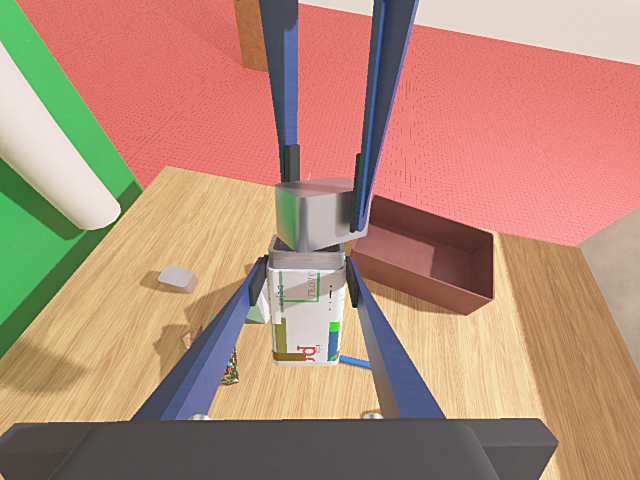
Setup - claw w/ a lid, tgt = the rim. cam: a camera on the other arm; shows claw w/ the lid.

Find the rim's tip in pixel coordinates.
[307, 242]
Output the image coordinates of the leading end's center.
[323, 233]
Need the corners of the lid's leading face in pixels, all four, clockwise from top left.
[272, 233], [340, 218], [371, 234], [298, 255]
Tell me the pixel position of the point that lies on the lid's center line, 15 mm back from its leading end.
[324, 208]
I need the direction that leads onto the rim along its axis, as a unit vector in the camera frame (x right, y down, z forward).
[-0.04, 0.89, 0.45]
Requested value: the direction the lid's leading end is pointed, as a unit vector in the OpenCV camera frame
[-0.04, 0.89, 0.45]
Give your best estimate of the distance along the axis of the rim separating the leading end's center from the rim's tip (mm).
6 mm
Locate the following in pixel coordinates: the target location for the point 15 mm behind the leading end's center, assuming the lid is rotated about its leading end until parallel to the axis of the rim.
[324, 208]
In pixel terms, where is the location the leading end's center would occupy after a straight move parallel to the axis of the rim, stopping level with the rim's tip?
[322, 243]
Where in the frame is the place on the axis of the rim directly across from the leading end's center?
[307, 233]
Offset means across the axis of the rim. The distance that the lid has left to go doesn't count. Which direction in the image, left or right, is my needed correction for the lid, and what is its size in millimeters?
Left, 9 mm
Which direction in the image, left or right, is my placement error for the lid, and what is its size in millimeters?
Right, 9 mm
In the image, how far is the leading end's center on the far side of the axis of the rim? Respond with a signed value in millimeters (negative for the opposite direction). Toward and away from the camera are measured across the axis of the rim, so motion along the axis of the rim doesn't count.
0
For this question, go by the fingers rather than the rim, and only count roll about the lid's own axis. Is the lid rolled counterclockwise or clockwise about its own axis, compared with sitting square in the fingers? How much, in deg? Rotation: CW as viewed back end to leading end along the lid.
clockwise, 25.9°
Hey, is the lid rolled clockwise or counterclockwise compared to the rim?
counterclockwise
